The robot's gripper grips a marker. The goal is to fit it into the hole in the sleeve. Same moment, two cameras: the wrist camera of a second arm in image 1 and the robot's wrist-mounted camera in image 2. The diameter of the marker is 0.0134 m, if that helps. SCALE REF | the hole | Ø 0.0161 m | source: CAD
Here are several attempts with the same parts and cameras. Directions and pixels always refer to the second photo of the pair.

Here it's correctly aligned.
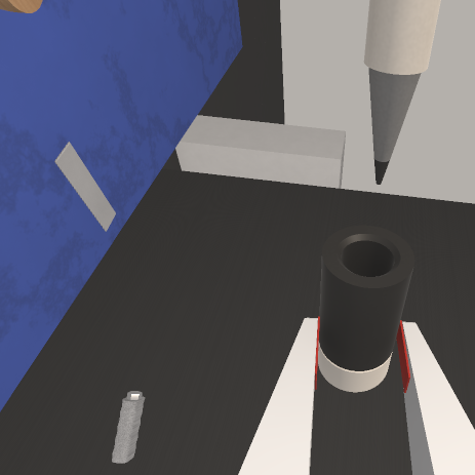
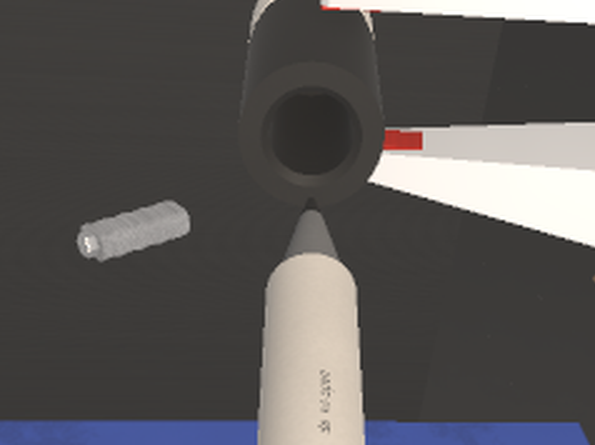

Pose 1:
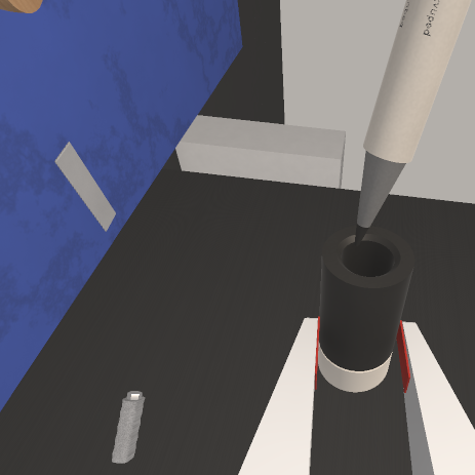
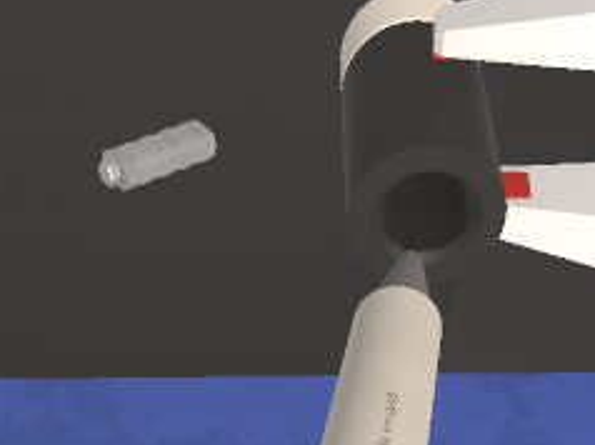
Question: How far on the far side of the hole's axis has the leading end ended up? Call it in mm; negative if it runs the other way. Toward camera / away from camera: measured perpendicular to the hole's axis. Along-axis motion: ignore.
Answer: 3

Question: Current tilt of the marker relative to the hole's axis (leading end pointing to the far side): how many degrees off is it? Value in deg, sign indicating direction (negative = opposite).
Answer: 13

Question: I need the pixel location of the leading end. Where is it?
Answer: x=413, y=242

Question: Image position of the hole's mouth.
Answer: x=426, y=218

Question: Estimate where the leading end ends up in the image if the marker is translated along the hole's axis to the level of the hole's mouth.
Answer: x=412, y=236
